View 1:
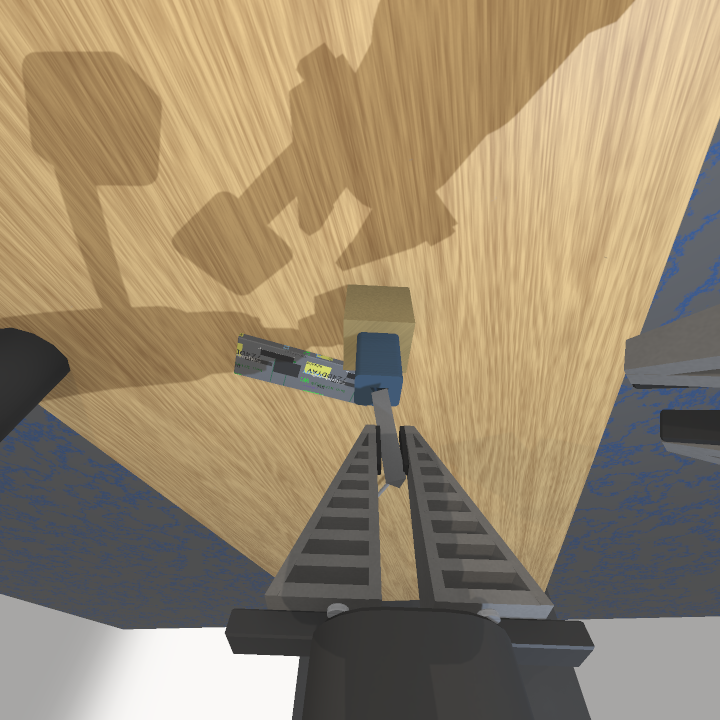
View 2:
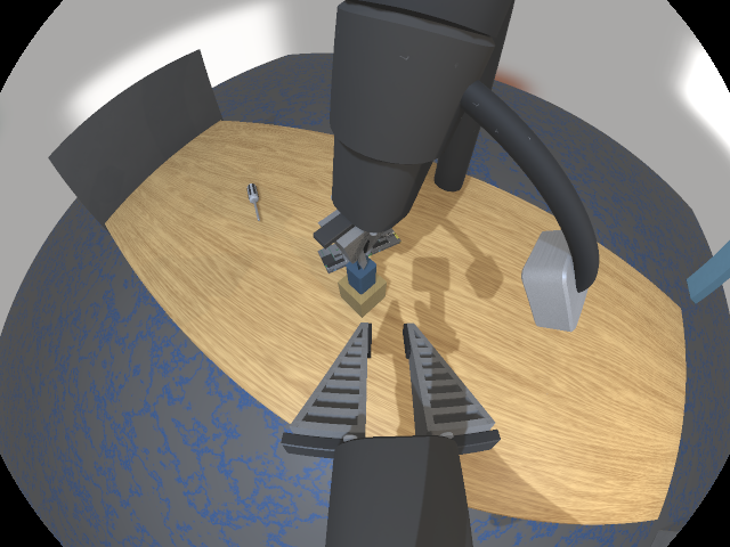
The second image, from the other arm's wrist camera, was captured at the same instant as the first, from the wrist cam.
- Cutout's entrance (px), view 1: [379, 391]
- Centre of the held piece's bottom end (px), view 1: [380, 393]
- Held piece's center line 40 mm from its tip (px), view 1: [393, 463]
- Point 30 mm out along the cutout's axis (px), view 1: [380, 438]
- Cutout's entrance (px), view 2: [360, 265]
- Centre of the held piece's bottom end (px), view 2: [363, 265]
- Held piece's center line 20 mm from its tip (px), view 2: [360, 255]
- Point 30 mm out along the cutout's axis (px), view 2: [359, 248]
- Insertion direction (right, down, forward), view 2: [0.02, 0.51, 0.86]
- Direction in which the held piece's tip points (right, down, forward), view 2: [0.12, 0.44, 0.89]
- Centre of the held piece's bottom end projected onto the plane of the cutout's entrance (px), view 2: [363, 268]
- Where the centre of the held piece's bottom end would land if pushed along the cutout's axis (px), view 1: [380, 385]
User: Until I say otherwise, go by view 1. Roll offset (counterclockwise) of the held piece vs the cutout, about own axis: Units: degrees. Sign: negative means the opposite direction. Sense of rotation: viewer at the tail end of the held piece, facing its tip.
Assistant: 19
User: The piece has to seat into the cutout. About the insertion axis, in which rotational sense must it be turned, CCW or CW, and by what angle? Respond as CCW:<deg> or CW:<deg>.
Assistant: CW:19
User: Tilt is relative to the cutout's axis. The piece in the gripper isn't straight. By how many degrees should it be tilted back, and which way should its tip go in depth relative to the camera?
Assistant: 2°, tip away from the camera
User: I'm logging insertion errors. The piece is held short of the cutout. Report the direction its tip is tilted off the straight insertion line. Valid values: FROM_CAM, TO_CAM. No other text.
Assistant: TO_CAM
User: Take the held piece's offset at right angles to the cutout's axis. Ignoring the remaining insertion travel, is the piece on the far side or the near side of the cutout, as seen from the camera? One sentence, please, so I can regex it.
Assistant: It is on the near side.
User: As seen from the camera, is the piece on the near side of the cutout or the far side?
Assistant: near
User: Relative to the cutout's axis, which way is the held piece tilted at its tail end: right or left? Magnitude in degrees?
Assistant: Right, 7°
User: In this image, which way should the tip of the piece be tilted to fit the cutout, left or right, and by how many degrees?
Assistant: Right, 7 degrees
